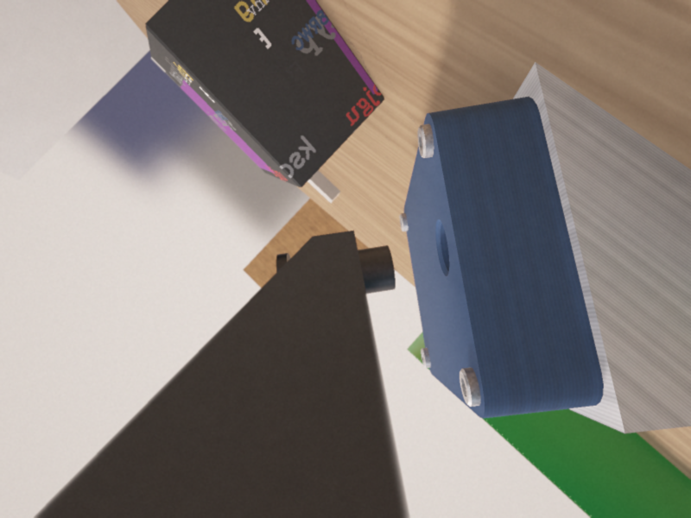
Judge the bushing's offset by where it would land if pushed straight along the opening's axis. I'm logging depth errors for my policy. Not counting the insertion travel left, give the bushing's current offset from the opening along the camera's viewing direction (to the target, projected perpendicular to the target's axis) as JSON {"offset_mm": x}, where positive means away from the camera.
{"offset_mm": -5.3}
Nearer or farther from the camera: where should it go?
farther
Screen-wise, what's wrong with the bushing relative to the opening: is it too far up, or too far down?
It's too far down on the screen.
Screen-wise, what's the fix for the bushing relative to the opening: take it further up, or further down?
Take it further up on the screen.
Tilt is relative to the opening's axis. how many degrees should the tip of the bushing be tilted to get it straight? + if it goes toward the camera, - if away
+5°
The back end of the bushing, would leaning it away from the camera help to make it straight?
Yes
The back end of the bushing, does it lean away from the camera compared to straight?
No
